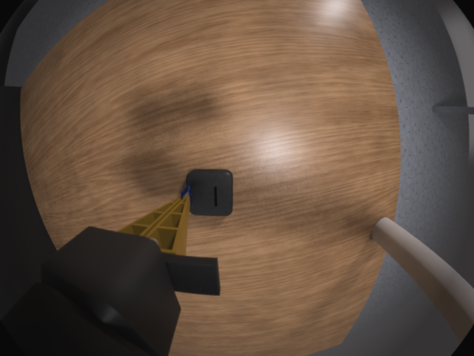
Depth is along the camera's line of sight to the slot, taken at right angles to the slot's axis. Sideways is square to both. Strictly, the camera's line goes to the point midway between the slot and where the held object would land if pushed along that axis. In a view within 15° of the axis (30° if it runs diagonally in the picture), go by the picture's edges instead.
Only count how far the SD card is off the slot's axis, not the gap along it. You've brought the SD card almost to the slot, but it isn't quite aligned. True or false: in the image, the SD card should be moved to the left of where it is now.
False
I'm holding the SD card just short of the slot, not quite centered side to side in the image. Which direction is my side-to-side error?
Leftward.
